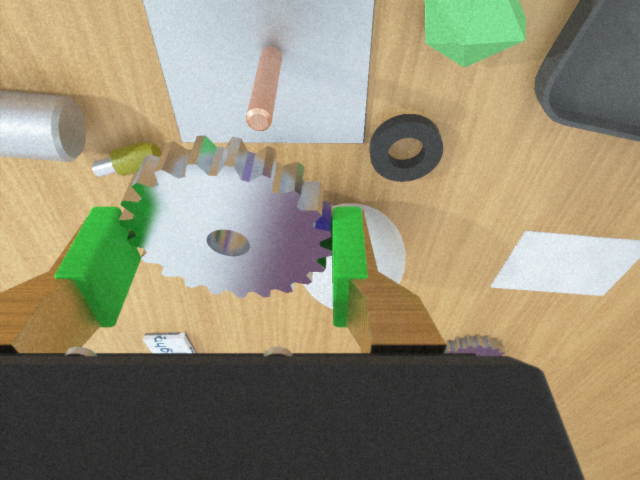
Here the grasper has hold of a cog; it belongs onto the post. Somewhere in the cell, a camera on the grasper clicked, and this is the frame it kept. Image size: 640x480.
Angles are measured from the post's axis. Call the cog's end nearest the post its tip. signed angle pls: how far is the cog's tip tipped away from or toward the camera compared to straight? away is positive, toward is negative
-5°

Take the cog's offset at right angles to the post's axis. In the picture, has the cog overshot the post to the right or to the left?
It has overshot to the left.

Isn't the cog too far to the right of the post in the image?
No

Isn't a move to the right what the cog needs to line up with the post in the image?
Yes

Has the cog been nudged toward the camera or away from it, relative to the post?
Away from it
